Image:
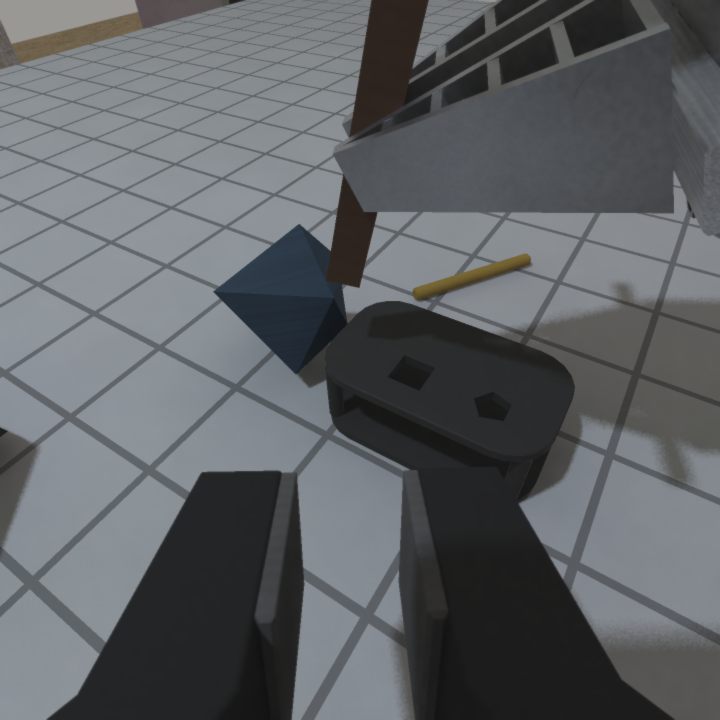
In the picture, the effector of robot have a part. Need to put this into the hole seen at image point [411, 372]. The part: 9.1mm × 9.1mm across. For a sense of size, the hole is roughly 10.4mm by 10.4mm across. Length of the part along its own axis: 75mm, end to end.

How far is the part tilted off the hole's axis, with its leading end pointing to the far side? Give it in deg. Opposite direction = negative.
7

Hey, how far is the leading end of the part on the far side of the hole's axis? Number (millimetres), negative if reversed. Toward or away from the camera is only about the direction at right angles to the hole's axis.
12.1

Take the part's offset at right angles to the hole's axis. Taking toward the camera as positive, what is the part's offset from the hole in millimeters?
-12.1 mm

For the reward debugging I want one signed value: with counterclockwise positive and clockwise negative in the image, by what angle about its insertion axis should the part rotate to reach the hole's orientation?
-24°

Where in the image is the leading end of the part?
[345, 273]

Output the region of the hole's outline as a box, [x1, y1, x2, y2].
[387, 355, 435, 390]

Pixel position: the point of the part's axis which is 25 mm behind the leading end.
[360, 195]

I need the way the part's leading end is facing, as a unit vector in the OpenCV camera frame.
[-0.17, 0.59, 0.79]

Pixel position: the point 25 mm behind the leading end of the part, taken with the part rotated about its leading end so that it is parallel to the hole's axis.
[340, 186]

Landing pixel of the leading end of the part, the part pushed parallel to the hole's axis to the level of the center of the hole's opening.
[348, 343]

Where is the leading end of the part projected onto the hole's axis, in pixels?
[417, 302]
